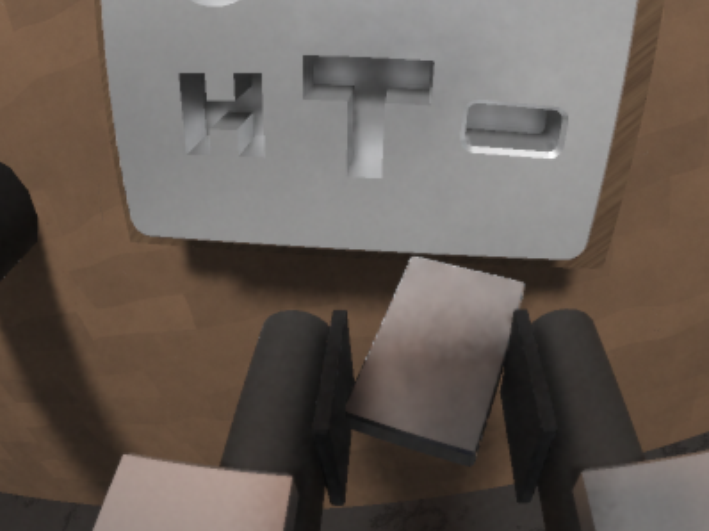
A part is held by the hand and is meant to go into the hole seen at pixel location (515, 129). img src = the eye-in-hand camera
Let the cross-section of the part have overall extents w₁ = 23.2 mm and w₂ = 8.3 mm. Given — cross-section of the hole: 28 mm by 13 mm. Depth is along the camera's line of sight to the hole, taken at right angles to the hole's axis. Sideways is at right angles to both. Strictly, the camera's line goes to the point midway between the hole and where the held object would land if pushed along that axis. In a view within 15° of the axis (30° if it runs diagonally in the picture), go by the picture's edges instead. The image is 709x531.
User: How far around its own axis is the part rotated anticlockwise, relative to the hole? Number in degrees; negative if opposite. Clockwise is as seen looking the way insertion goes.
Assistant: +3.6

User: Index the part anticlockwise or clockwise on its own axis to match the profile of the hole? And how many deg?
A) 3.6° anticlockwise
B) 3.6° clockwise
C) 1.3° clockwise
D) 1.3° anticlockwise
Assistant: B

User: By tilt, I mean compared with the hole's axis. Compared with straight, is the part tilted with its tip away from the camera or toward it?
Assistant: It's tilted with its tip toward the camera.

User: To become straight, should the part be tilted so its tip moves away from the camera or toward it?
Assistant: It should be tilted so its tip moves away from the camera.

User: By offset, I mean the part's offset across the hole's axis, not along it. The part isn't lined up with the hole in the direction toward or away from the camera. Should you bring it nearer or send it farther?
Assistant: Nearer

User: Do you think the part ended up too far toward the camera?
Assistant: No

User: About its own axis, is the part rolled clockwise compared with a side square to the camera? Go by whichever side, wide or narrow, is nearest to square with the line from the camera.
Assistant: no

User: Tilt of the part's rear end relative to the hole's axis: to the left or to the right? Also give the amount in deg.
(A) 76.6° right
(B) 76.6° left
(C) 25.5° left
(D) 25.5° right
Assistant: C

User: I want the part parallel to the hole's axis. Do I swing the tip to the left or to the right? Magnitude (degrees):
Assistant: 25.5° left

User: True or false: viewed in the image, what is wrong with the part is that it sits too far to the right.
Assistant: False
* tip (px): (467, 279)
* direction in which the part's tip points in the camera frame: [0.34, -0.71, 0.62]
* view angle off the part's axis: 55.5°
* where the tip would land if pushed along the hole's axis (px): (449, 172)
